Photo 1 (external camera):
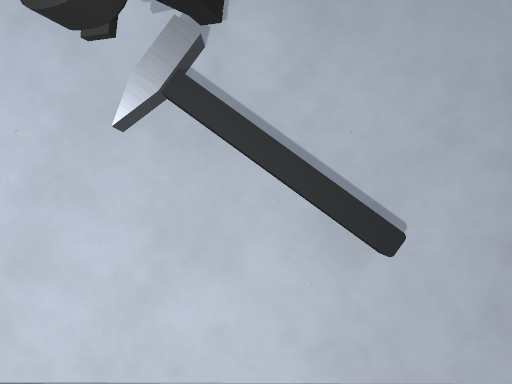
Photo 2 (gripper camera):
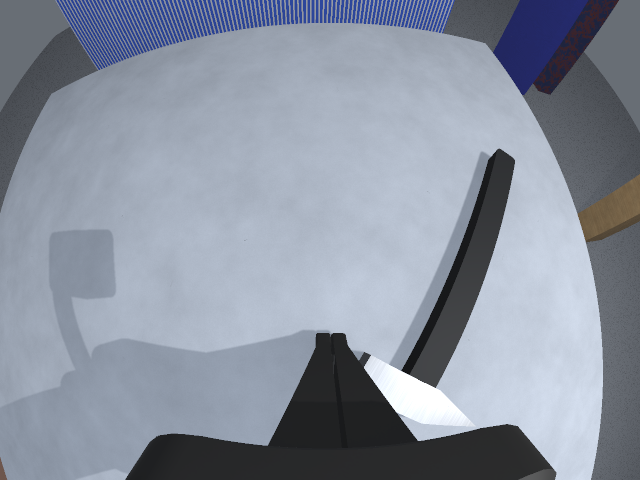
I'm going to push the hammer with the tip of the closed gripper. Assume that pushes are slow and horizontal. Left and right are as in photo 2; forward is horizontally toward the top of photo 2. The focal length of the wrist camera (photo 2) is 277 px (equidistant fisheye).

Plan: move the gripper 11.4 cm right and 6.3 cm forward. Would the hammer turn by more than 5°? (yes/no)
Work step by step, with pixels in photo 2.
The push goes from (330, 346) to (475, 253).
In photo 2, it goes mostly right.
The center of mass is at (418, 374).
The push's line passes above the center of mass.
Pushing right, above the center of mass, turns it clockwise.
Answer: yes

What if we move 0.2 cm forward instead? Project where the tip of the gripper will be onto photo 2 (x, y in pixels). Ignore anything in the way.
(330, 343)
